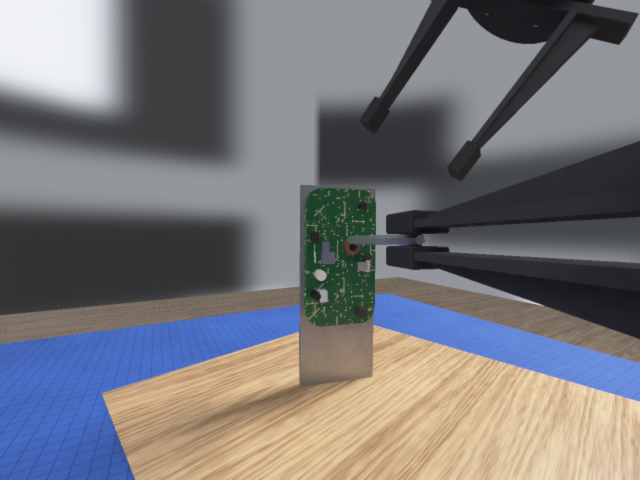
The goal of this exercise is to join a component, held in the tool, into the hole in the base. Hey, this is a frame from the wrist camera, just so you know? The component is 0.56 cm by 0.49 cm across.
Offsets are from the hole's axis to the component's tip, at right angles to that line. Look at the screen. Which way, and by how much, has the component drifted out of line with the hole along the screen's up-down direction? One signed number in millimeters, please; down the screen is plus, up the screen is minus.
-5.0 mm
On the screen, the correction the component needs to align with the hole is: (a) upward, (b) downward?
(b) downward
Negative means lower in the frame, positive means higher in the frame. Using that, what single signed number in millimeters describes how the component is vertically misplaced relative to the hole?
+5.0 mm
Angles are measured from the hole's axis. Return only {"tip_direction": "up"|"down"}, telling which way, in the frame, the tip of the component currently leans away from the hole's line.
{"tip_direction": "down"}
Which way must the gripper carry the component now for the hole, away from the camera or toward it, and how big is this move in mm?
Away from the camera, 4.1 mm.
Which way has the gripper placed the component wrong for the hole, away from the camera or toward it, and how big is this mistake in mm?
Toward the camera, 4.1 mm.
